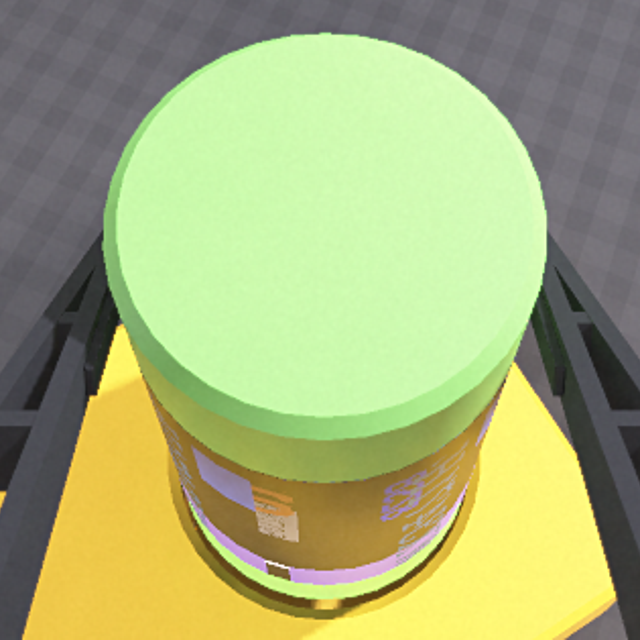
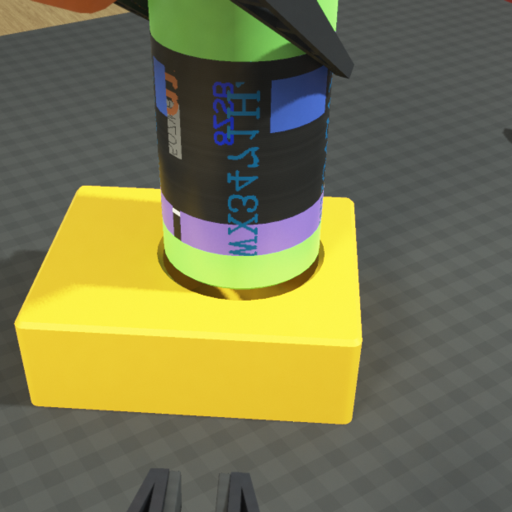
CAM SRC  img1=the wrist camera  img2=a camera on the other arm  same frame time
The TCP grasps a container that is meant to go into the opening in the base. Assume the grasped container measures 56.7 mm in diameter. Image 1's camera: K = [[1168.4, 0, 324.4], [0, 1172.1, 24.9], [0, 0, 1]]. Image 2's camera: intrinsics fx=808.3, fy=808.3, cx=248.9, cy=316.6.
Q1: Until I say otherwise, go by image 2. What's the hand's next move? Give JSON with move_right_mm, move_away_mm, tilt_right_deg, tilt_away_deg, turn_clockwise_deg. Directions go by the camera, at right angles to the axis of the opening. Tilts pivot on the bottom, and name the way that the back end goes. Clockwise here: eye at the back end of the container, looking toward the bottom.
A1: {"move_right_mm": -0.3, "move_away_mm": -0.2, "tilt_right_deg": 0, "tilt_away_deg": 0, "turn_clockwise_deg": 0}
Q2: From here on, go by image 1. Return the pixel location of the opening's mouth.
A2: (324, 446)
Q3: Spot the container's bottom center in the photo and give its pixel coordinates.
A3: (324, 442)
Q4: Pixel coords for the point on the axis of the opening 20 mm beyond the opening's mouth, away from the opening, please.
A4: (324, 414)
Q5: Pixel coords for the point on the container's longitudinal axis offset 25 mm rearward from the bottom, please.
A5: (324, 401)
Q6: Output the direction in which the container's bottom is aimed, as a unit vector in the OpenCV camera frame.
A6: [0.00, 0.58, 0.81]
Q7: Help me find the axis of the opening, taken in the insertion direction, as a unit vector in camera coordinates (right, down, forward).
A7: [0.00, 0.58, 0.81]
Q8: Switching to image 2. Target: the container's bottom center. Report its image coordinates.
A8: (241, 246)
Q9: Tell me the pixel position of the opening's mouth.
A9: (240, 249)
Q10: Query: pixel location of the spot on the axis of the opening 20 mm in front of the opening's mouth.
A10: (241, 202)
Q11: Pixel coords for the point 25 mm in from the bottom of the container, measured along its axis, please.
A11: (242, 186)
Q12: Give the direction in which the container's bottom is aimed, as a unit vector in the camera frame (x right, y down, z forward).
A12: [-0.01, 0.78, 0.62]
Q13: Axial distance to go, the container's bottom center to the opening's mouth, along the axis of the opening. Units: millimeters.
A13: 1.2 mm
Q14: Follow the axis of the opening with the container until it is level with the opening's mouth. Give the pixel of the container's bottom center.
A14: (241, 249)
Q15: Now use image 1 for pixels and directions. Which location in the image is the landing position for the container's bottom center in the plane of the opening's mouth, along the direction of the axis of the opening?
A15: (324, 444)
